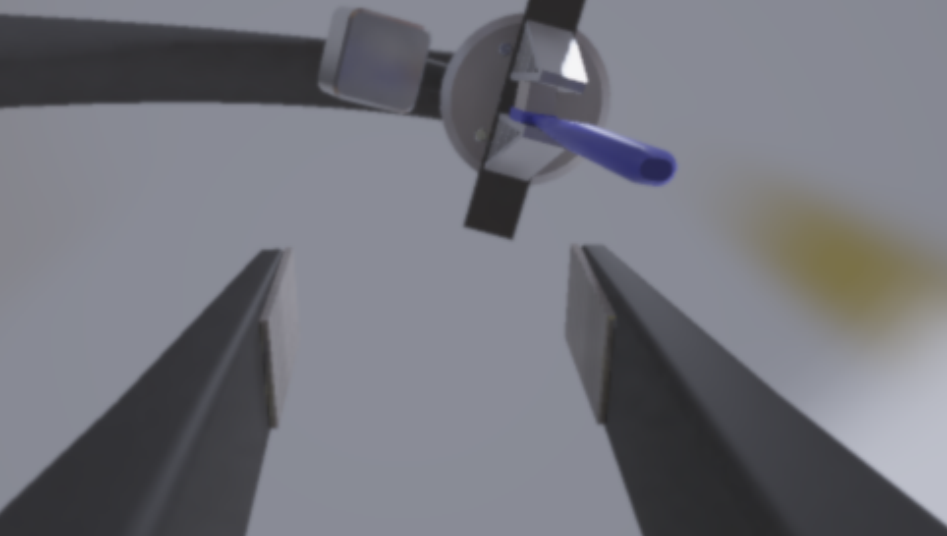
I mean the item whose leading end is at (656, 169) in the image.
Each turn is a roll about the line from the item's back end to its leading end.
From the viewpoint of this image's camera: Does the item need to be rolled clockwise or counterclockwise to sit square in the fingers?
clockwise
